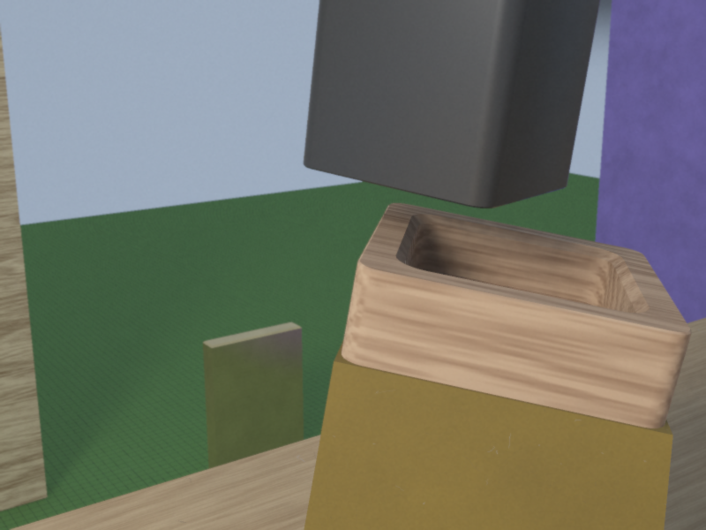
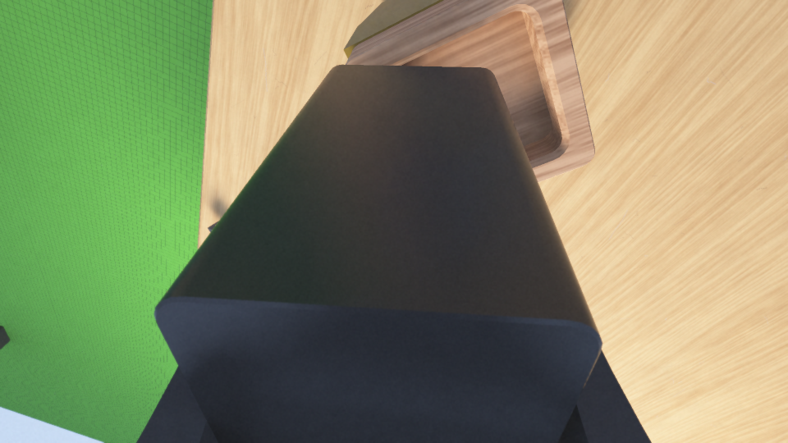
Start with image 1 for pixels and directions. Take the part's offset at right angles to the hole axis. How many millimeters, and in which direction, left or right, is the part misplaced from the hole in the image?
22 mm, left

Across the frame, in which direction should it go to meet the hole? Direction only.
right

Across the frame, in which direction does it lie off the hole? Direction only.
left

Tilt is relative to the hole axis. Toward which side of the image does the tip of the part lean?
Right

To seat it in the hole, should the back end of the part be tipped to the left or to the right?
right

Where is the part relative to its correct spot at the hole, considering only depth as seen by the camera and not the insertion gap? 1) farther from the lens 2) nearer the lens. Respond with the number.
1

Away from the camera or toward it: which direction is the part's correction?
Toward the camera.

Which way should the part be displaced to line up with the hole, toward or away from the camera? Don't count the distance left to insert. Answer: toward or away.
toward
